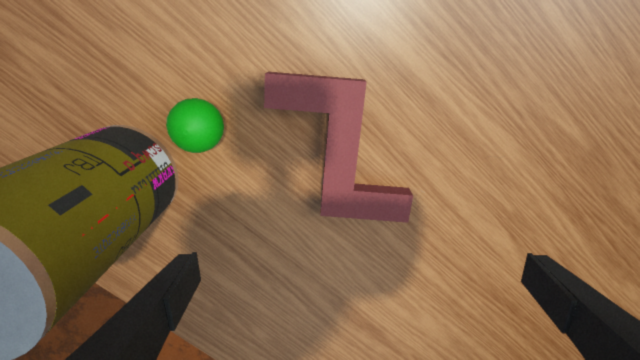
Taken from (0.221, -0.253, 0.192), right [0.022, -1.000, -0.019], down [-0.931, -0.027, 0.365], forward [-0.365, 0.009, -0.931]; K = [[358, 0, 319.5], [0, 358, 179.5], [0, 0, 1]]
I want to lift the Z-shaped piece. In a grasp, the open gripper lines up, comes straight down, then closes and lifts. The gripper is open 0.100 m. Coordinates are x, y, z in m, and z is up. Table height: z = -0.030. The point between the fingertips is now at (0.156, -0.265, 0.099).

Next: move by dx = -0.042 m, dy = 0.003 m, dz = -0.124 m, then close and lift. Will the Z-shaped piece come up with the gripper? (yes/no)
no

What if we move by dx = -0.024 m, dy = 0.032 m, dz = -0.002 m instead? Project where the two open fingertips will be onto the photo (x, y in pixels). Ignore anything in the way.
(113, 318) and (408, 320)
